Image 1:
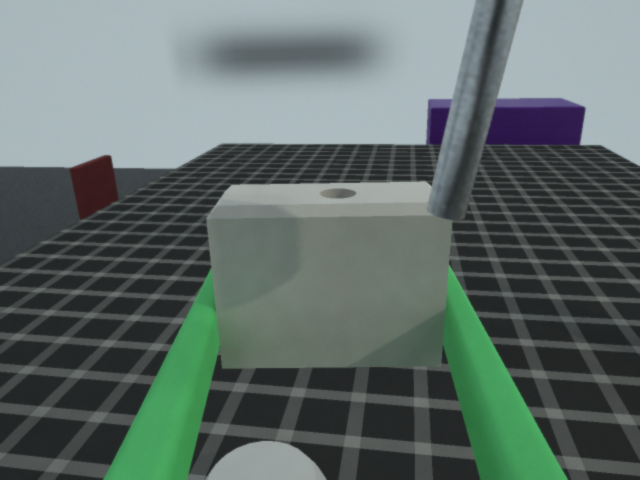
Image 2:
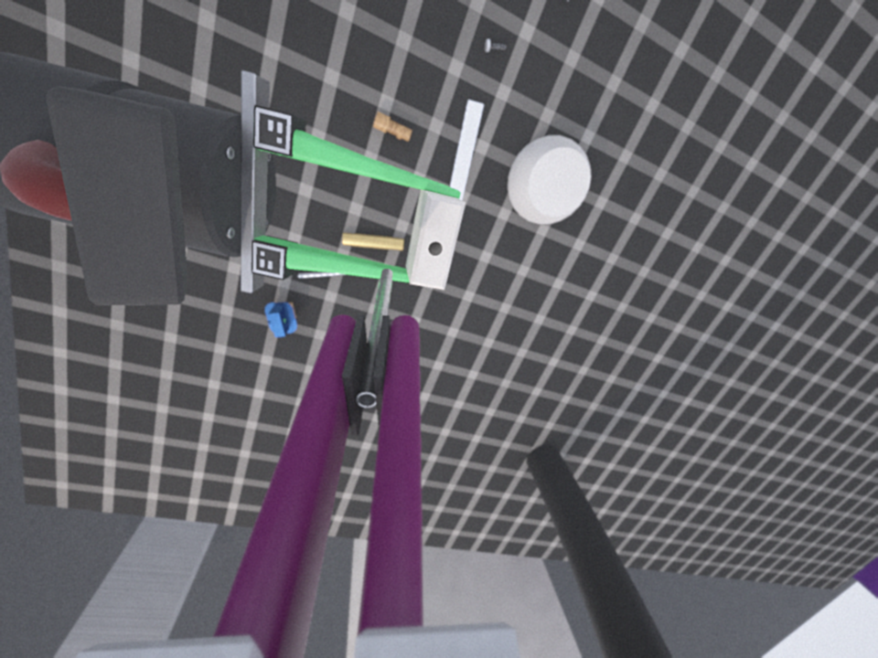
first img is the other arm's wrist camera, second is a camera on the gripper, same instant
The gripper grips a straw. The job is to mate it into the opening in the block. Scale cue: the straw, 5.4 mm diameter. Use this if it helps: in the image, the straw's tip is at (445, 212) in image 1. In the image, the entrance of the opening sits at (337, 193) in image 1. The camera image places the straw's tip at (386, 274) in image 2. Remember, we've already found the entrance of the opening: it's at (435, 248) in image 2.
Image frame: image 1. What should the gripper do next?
Tilt the straw's tail end 9° left and 2° away from the camera, pivoting on its tip. Move the straw 16.8 mm left and 17.7 mm away from the camera. Then guide it straight in.
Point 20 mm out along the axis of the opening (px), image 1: (336, 75)
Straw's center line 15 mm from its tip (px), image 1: (473, 103)
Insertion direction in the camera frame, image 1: [0.02, 0.93, 0.36]
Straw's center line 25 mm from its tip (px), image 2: (382, 301)
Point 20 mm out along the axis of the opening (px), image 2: (442, 260)
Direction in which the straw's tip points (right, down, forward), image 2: [-0.05, -0.55, 0.83]
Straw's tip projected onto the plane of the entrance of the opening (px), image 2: (386, 272)
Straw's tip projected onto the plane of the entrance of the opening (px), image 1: (444, 229)
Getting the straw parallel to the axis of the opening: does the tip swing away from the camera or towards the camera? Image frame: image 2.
Away
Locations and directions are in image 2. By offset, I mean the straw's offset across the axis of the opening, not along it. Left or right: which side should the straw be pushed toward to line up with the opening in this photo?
right
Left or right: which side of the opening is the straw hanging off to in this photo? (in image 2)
left
